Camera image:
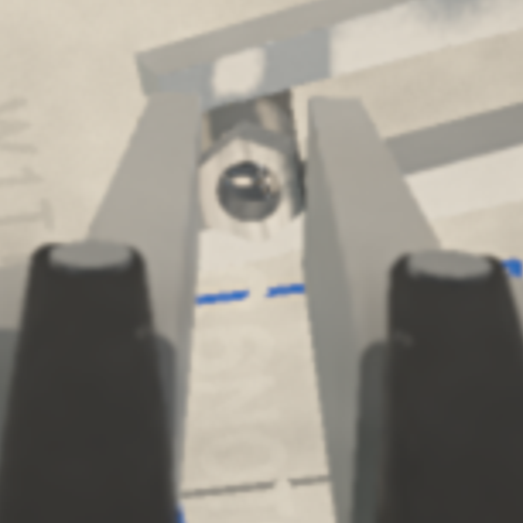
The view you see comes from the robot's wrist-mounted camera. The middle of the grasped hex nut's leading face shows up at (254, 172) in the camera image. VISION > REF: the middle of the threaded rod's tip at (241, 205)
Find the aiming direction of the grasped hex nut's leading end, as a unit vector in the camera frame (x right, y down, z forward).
[0.14, -0.39, 0.91]
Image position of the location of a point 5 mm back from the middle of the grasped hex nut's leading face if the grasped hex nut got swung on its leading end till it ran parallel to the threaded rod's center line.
(255, 186)
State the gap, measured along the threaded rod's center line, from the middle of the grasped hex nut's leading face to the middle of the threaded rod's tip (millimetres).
2.1 mm
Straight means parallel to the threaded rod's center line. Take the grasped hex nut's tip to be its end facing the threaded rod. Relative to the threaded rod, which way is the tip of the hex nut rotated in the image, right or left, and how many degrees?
Right, 6 degrees
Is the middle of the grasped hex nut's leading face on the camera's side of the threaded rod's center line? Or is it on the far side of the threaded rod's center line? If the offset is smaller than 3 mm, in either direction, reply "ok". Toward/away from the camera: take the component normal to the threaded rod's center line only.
camera's side
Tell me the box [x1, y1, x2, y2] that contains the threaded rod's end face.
[212, 177, 270, 232]
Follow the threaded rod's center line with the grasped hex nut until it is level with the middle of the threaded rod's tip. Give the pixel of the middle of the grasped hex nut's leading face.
(254, 166)
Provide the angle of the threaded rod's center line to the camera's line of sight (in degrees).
17°
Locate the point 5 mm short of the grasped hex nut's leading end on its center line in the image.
(249, 191)
